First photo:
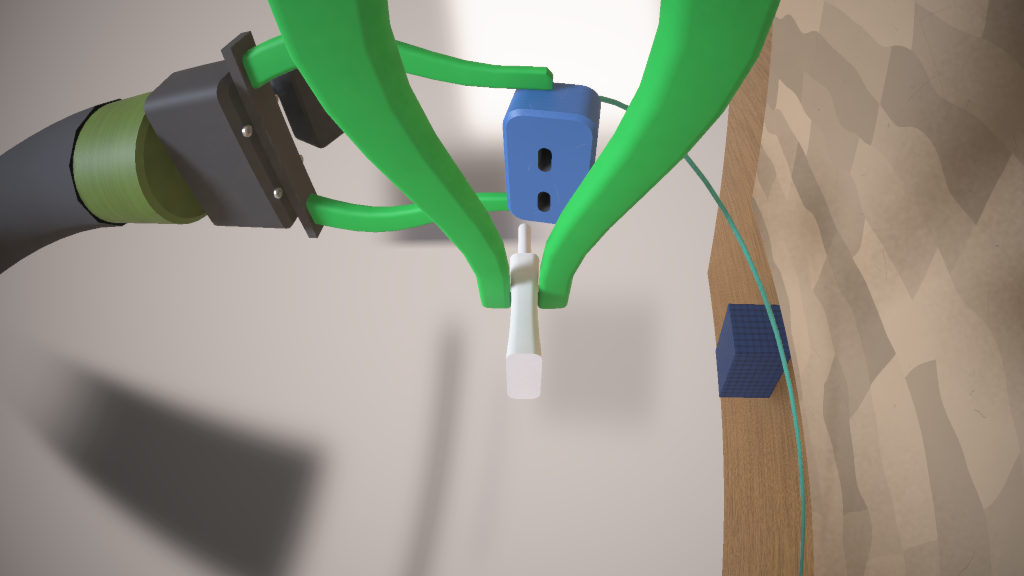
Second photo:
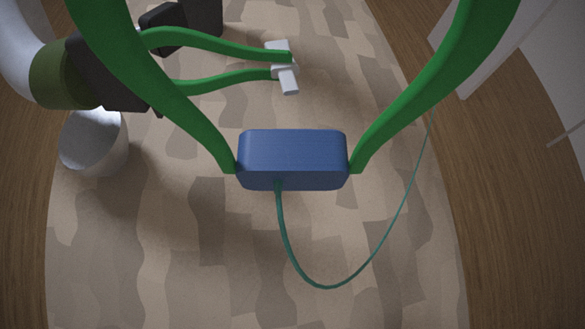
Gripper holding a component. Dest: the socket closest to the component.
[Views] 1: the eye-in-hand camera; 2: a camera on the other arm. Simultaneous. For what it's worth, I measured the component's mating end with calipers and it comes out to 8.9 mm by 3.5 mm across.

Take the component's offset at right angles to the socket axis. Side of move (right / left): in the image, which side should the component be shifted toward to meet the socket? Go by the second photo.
Left

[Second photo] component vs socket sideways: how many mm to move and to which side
6 mm, left

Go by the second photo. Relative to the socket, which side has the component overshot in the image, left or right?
Right

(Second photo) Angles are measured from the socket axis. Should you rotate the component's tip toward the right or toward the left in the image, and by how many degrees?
Toward the left, 11°

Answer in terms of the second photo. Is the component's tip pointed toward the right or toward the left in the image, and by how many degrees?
Toward the right, 11°

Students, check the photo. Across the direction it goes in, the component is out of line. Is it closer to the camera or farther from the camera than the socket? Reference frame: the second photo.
Closer

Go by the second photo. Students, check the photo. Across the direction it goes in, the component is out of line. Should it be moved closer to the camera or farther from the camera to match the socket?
Farther

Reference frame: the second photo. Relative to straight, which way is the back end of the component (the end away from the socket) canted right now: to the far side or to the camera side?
Far side

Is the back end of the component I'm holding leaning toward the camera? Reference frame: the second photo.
No.

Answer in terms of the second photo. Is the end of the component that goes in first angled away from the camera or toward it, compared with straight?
toward
